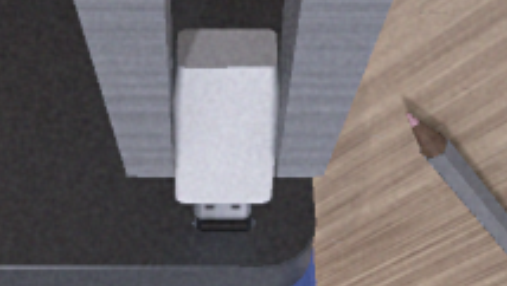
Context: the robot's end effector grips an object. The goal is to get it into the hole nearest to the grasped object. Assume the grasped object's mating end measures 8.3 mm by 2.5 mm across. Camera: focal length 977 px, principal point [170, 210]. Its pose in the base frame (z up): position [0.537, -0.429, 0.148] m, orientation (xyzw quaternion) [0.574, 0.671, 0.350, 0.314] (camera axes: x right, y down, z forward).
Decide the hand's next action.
It's lined up and straight, so slide it straight in.
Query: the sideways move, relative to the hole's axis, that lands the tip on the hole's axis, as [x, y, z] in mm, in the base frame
[-0.1, 0.3, 0.1]
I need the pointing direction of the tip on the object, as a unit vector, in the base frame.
[0.99, 0.17, 0.00]
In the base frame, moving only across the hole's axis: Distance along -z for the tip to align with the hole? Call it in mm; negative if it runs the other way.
-0.1
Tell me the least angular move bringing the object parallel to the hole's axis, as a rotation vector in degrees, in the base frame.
[0, 0, 0]
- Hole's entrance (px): [224, 222]
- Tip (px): [222, 212]
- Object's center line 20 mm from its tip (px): [224, 125]
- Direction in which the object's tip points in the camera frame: [0.03, 0.56, 0.83]
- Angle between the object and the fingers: 0°
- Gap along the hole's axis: 2.6 mm
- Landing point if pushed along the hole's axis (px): [221, 222]
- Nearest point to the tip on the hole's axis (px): [224, 212]
